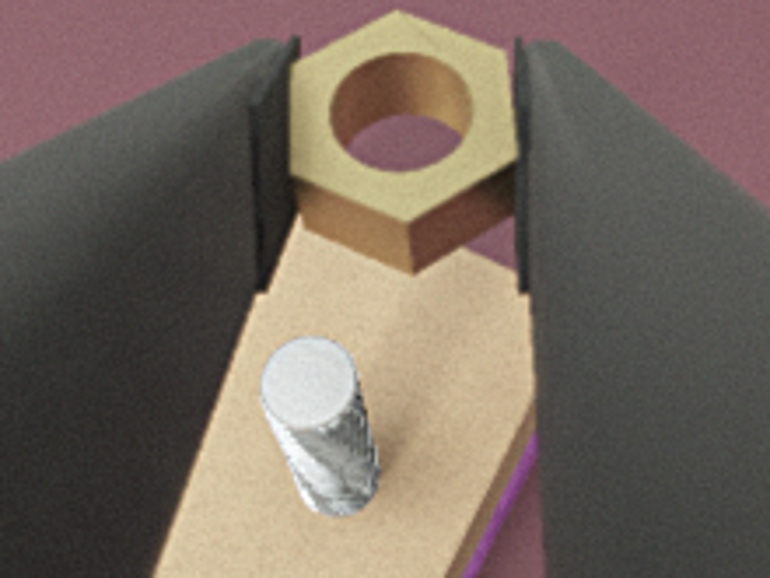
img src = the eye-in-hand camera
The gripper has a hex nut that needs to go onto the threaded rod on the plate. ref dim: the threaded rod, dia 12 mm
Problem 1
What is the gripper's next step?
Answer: Swing the hex nut's back end 3° towards the camera, pivoting on its leading end. Move the hex nut 14.7 mm left and 1.4 mm towards the camera. Then push it straight on.
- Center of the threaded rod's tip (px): (308, 380)
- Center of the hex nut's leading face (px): (407, 171)
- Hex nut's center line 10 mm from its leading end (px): (401, 111)
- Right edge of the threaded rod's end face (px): (355, 368)
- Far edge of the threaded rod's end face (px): (299, 336)
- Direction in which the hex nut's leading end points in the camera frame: [0.00, 0.59, 0.81]
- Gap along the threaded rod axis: 43.2 mm
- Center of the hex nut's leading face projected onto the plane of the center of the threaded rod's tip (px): (425, 340)
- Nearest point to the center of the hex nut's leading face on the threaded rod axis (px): (253, 220)
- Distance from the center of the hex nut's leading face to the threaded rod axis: 14.7 mm
